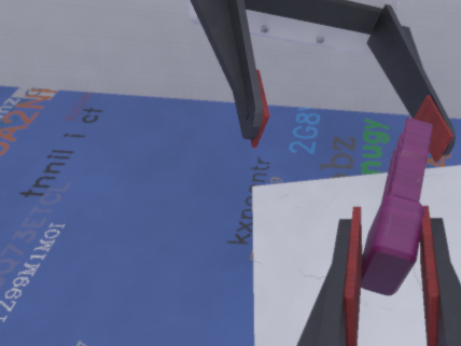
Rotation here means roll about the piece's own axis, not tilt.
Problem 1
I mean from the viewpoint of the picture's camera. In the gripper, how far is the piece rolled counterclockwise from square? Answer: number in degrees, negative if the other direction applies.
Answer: -13.1
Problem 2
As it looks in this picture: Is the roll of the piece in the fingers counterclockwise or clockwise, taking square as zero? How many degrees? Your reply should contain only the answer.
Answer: clockwise, 13.1 degrees
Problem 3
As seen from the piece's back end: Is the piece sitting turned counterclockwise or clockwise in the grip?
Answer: clockwise
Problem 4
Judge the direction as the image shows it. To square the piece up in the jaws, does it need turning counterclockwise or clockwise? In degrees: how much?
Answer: counterclockwise, 13.1 degrees
